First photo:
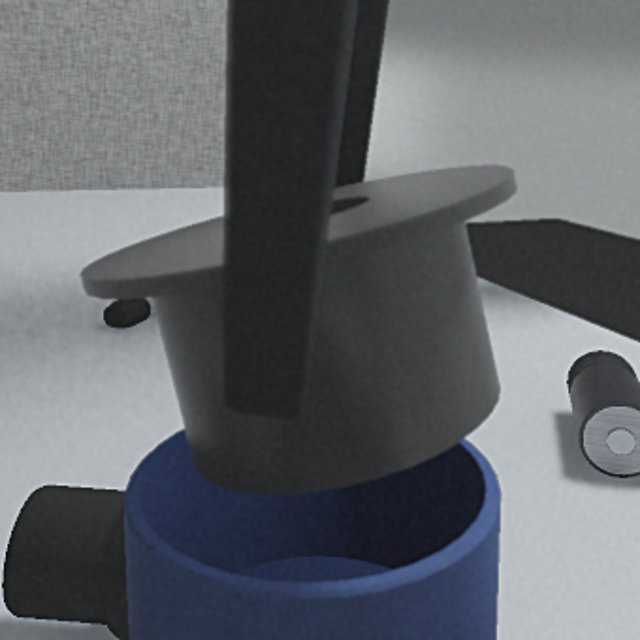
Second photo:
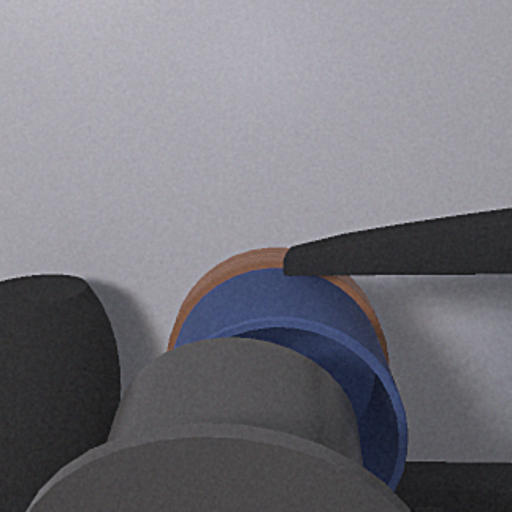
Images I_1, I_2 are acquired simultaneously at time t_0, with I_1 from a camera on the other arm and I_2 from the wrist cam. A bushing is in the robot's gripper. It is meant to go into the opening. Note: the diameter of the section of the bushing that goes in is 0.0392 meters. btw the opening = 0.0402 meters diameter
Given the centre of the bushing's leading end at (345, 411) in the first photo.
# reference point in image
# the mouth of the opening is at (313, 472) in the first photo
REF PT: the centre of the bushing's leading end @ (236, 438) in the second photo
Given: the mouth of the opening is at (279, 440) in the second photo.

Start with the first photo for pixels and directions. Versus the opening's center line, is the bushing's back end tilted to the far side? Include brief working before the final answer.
If it were straight, the bushing would be seen about 66° from end-on
It's seen about 69° from end-on
Its back end leans 69 - 66 = 3° to the far side, so its leading end points to the near side
=> yes
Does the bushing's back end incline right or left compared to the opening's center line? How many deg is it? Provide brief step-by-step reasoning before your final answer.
Leading end at (345, 411)
10 mm back along its center line: (328, 336)
If it were straight, that would be at (346, 335)
The difference has a component of 18.0 px left
At about 7.99 px/mm, that's 18.0 / 7.99 = 2.3 mm
Its back end leans asin(2.3 / 10) = 13° that way, so its leading end points right
=> 13° left
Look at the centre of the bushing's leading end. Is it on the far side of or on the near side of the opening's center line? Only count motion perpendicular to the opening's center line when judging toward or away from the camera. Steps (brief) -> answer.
The first photo: leading end at (345, 411), opening at (313, 472)
The second photo: leading end at (236, 438), opening at (279, 440)
Let g be the gap along the axis, d the offset away from the first photo's camera, and s the offset to the right in the first photo
s ≈ 3.9 mm
In the first photo it looks 7.2 mm out along the axis: 0.88 g + 0.47 d - 0.01 s = 7.2
In the second photo it looks -6.9 mm across the axis (right is positive): -1.0 d - 0.05 s = -6.9
Solving: g = 4.6 mm, d = 6.7 mm
=> far side
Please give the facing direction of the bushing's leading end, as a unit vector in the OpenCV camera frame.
[0.23, 0.97, 0.09]
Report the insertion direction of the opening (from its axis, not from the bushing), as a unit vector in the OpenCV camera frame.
[0.00, 0.99, 0.13]
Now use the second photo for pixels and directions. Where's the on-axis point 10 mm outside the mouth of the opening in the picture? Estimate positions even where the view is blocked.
(280, 480)
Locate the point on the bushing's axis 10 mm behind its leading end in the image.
(231, 492)
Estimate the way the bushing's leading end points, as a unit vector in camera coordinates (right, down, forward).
[0.04, -0.34, 0.94]
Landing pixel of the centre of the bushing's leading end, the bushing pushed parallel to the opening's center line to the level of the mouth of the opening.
(237, 421)
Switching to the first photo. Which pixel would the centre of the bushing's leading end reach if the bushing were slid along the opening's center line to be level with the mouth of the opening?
(345, 445)
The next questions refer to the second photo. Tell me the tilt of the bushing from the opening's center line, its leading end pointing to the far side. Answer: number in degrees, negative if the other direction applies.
-13
